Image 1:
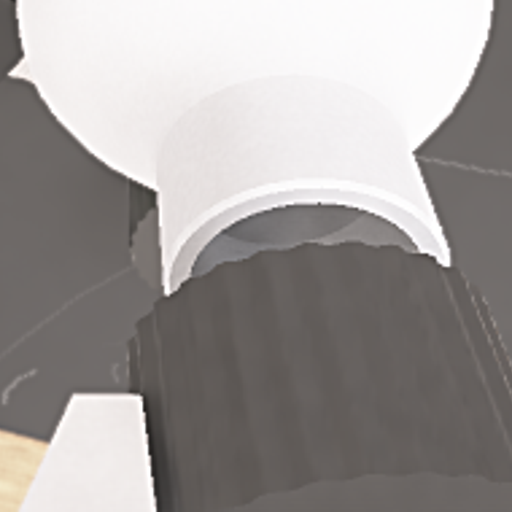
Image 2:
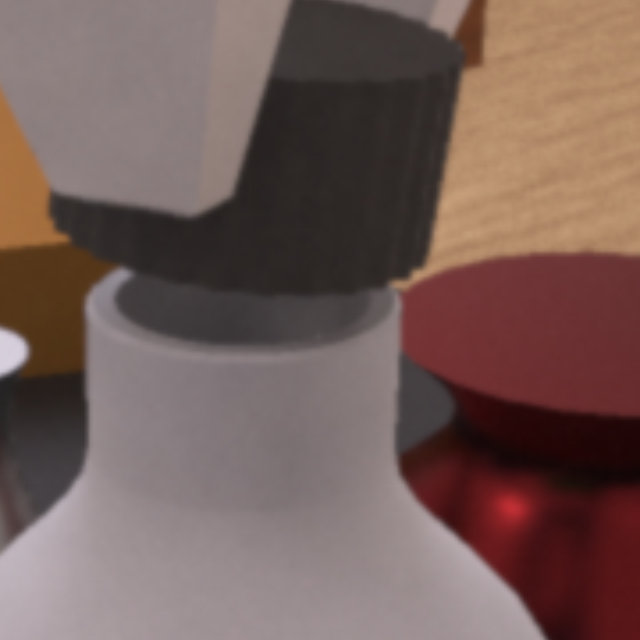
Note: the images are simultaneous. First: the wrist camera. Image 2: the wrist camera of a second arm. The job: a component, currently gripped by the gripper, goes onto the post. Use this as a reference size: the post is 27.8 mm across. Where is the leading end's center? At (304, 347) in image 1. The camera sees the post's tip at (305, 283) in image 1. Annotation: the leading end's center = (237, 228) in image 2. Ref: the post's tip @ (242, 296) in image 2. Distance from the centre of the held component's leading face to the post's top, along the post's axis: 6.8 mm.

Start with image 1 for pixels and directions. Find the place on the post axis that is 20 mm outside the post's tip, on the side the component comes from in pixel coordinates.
(352, 501)

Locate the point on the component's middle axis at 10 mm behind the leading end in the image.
(333, 465)

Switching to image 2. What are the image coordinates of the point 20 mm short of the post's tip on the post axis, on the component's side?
(245, 74)

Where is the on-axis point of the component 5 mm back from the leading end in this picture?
(244, 173)

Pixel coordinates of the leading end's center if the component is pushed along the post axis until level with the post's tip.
(236, 301)

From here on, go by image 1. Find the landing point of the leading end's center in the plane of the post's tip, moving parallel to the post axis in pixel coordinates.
(292, 283)

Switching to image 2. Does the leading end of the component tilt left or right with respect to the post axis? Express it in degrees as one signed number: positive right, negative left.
-7

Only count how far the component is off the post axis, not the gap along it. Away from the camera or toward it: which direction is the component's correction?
Away from the camera.

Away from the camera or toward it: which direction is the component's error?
Toward the camera.

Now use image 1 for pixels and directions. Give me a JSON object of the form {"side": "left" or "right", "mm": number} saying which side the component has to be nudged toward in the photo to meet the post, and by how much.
{"side": "right", "mm": 1}

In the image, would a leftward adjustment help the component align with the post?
No
